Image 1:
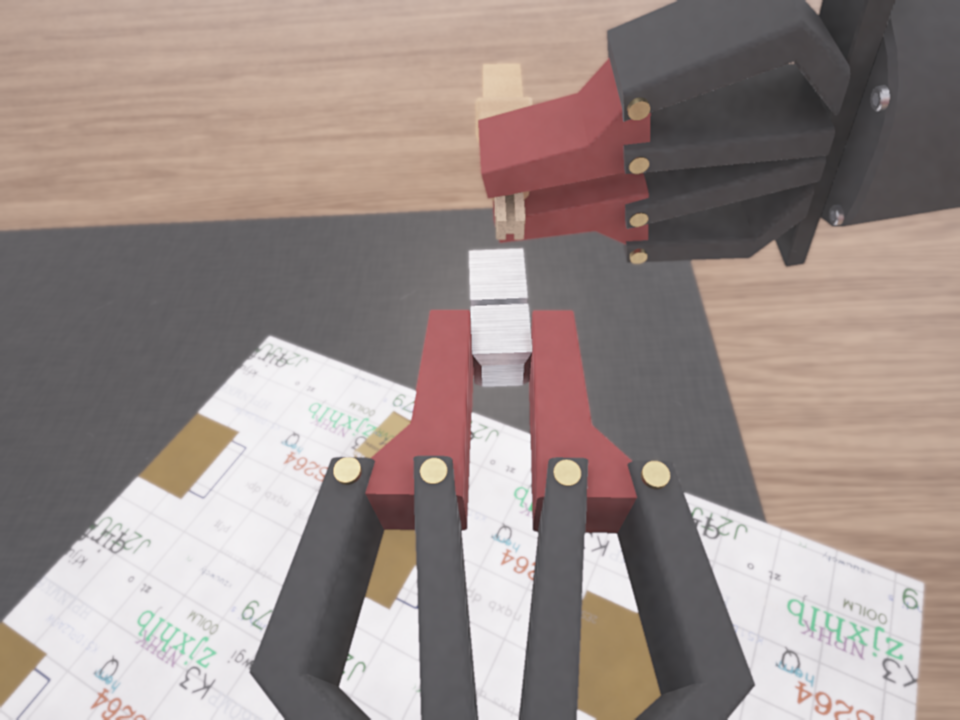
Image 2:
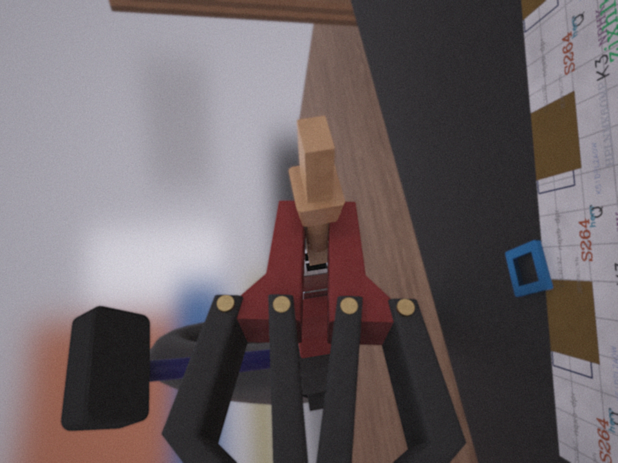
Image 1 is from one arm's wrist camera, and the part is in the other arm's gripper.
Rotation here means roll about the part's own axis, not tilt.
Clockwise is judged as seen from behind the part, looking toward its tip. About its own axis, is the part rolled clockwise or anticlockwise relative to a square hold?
anticlockwise
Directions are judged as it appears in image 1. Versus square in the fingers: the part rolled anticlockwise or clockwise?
clockwise
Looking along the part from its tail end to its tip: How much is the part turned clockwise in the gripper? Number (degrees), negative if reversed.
-12
